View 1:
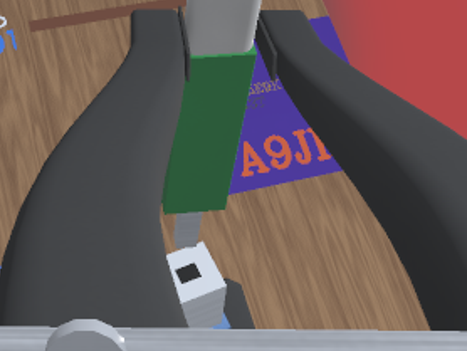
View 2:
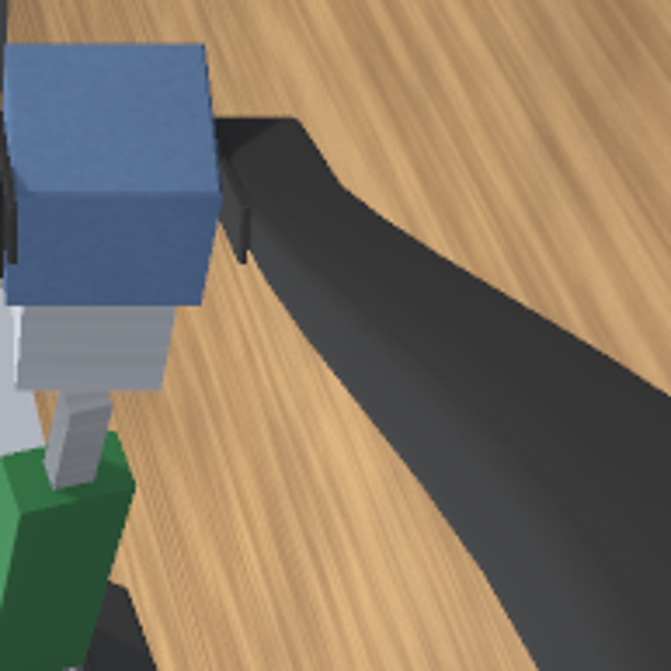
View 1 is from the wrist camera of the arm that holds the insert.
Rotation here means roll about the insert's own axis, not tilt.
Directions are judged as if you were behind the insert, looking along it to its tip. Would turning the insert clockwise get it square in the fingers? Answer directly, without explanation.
Yes
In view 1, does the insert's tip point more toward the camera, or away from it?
Away
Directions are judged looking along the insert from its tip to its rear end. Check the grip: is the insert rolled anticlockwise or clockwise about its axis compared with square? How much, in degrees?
8° clockwise
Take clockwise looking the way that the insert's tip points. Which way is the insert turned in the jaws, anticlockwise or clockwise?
Anticlockwise
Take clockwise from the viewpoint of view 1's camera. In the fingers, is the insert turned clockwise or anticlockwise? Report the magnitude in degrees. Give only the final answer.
8° anticlockwise
